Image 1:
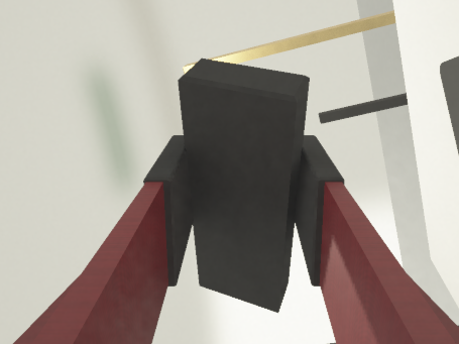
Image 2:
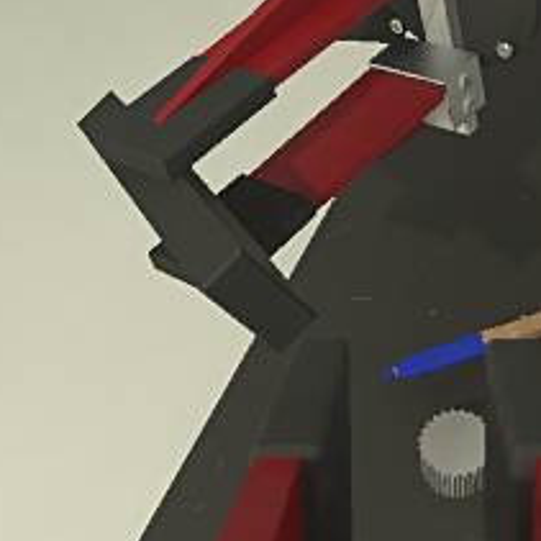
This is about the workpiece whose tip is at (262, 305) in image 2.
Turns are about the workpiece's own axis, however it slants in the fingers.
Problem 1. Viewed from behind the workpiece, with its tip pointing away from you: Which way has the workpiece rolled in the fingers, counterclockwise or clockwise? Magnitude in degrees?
Clockwise, 20.7 deg
